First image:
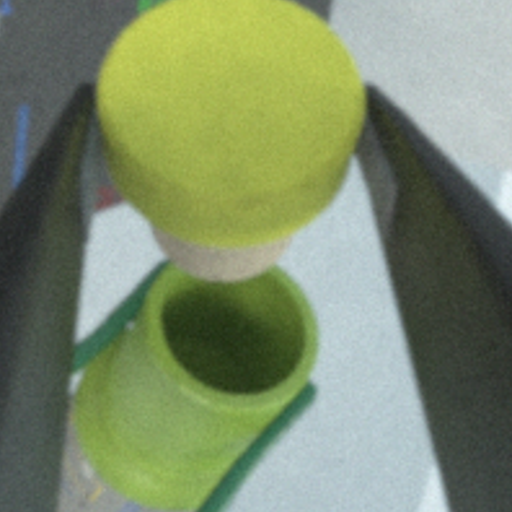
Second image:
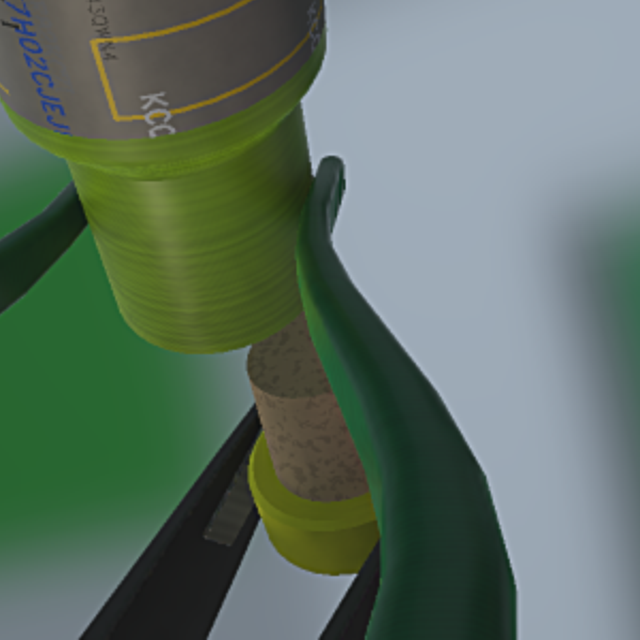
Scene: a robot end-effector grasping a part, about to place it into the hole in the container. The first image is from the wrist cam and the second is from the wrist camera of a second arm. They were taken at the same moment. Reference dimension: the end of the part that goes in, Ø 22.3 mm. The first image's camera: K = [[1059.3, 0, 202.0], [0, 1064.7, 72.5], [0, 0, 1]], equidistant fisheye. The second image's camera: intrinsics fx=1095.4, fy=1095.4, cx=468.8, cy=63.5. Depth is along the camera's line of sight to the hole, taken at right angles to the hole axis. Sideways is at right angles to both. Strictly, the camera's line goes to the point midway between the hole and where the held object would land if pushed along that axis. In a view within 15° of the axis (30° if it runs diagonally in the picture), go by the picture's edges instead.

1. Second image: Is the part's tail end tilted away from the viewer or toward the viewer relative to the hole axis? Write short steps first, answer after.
Leading end at (315, 346)
30 mm back along its center line: (360, 489)
If it were straight, that would be at (336, 458)
The difference has a component of 40.0 px toward the viewer
At about 5.56 px/mm, that's 40.0 / 5.56 = 7.2 mm
Its tail end leans asin(7.2 / 30) = 14° that way, so its leading end points away from the viewer
Answer: Toward

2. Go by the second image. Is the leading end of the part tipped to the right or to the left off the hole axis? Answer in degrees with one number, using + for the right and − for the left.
-5

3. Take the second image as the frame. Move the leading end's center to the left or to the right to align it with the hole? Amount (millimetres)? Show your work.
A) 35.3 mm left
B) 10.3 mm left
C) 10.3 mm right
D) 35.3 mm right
Leading end at (315, 346), hole at (222, 270)
Gap along the axis ≈ 18.8 mm
Pushed straight in, it lands at (300, 261)
Its miss has a component of 77.8 px to the right
Scale that way ≈ 7.53 px/mm
Offset = 77.8 / 7.53 = 10.3 mm
Answer: B
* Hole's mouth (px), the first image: (234, 325)
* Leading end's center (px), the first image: (223, 213)
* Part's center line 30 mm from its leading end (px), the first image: (231, 91)
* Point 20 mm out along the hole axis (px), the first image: (276, 263)
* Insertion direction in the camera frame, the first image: [-0.26, 0.61, 0.75]
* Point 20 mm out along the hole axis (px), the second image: (245, 359)
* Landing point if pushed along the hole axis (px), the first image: (189, 275)

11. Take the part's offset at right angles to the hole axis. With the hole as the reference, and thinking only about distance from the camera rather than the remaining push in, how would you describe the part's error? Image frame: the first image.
Further from the camera than the target

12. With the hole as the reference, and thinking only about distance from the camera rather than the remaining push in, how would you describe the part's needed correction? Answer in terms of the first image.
Closer to the camera

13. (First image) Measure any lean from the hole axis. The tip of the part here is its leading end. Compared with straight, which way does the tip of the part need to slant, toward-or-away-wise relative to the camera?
Toward the camera

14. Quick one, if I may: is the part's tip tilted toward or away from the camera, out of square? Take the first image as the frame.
Away
